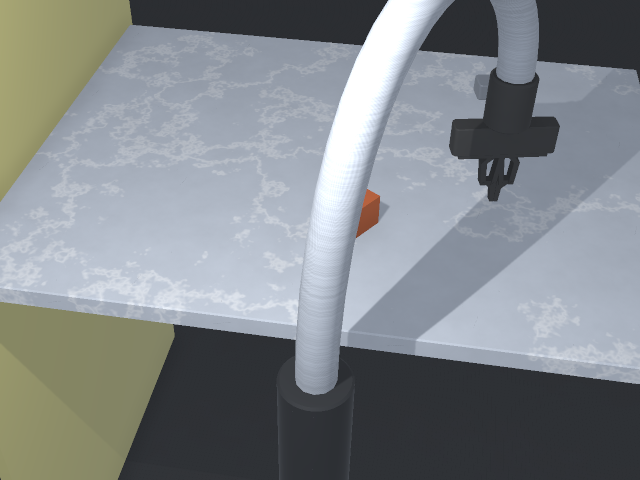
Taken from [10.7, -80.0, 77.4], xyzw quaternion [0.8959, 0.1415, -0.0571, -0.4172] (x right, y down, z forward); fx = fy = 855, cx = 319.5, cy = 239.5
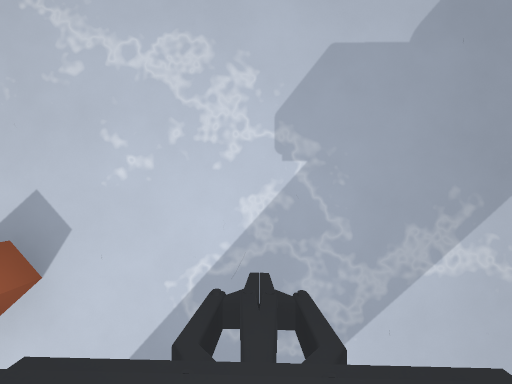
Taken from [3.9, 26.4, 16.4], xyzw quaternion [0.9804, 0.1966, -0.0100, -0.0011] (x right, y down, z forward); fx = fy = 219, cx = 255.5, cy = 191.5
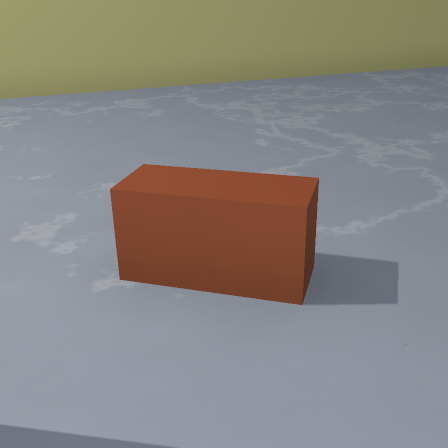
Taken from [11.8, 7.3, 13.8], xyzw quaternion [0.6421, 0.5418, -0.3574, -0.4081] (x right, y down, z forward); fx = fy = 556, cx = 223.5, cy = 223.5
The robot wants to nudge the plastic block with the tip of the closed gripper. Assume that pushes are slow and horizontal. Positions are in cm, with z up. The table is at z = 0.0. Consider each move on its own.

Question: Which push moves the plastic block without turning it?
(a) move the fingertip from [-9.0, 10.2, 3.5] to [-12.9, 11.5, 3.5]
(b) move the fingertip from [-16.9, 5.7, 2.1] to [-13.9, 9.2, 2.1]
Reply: (b)

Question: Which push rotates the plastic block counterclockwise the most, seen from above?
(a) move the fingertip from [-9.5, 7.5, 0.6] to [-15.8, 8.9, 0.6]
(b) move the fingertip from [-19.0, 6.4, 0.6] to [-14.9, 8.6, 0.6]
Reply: (b)

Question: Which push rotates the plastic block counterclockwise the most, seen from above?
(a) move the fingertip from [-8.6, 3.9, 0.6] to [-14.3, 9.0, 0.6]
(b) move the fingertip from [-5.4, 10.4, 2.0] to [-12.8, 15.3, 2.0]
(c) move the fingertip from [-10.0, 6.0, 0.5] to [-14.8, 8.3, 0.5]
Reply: (b)
